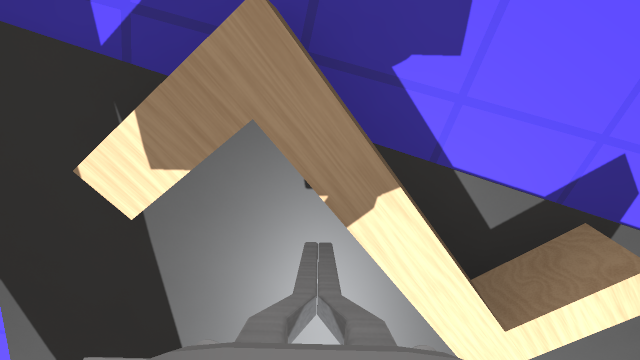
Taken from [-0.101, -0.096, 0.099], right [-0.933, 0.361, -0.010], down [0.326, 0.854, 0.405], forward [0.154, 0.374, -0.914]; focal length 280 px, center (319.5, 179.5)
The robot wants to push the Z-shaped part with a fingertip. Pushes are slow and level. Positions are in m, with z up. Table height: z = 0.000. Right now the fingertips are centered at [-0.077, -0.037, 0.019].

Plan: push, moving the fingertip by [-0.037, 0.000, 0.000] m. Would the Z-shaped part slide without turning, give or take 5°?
Yes.
